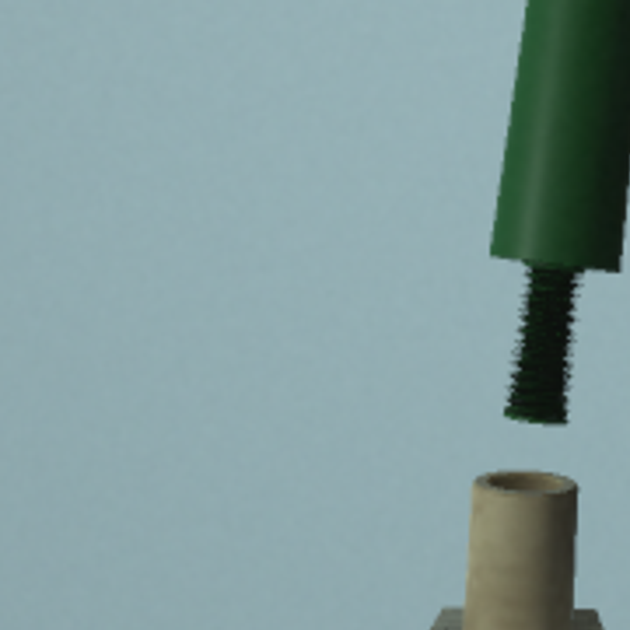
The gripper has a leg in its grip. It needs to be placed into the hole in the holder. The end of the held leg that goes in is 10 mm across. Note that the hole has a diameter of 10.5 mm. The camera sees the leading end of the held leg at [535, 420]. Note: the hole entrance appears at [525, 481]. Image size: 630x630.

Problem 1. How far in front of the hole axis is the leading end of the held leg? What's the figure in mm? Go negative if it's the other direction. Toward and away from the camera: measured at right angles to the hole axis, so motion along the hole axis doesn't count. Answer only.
2
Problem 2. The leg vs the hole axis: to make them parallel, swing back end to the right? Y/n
No
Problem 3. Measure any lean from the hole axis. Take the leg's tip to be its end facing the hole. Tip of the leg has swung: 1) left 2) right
1
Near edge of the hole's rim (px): [524, 490]
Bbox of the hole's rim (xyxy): [489, 473, 561, 490]
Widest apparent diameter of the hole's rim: 72 px
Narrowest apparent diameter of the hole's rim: 17 px
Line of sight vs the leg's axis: 85°
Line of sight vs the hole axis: 78°
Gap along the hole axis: 9 mm
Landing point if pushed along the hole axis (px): [531, 484]
